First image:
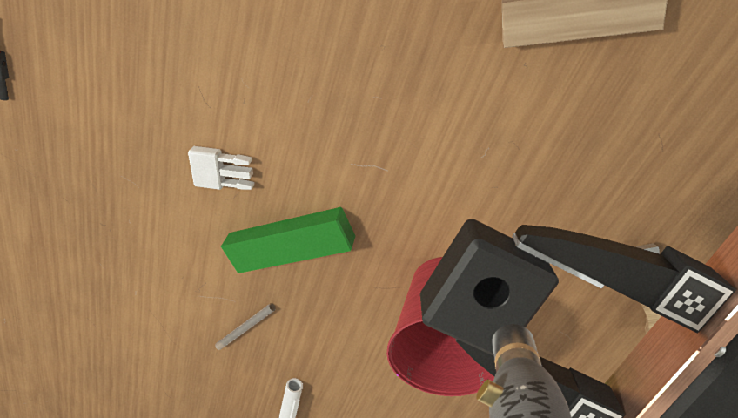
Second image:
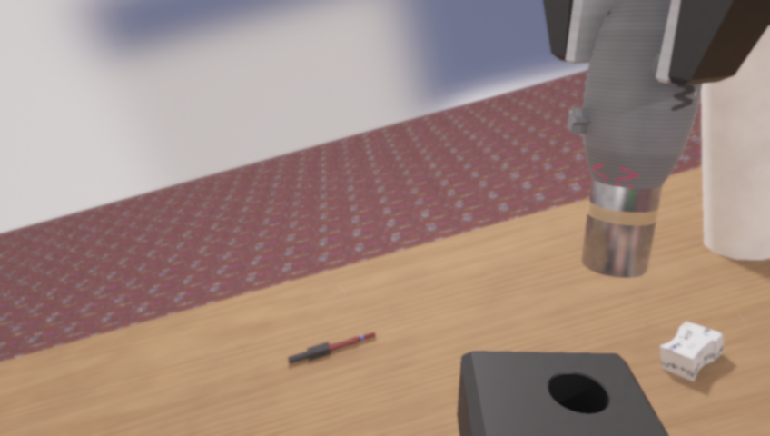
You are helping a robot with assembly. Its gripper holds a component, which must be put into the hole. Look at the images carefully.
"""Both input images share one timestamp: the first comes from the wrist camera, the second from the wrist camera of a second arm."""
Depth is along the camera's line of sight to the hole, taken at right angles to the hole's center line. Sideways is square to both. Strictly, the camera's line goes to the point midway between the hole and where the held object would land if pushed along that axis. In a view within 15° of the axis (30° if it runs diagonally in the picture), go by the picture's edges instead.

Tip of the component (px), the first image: (512, 341)
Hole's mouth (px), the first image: (491, 293)
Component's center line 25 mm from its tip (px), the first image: (528, 412)
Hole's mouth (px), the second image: (578, 391)
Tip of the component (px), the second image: (613, 265)
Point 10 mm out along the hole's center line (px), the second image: (587, 345)
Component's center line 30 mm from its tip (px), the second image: (644, 67)
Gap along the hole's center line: 0.025 m
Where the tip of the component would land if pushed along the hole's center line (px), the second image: (589, 390)
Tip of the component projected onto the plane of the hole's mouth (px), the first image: (494, 287)
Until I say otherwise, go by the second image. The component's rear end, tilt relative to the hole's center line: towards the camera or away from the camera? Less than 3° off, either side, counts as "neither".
Away
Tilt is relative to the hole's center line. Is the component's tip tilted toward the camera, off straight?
Yes.
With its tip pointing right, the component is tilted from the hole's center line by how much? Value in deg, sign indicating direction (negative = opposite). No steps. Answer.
2
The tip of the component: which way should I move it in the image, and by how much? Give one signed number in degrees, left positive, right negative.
2°
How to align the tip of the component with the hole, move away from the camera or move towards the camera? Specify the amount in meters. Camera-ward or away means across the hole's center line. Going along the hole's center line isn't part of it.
Towards, 0.001 m
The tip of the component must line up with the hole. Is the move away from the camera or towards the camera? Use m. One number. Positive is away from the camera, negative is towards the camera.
-0.001
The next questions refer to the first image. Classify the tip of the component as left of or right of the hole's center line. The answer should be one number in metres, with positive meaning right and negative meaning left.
0.001
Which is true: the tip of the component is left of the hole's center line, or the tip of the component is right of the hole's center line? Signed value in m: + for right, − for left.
0.001
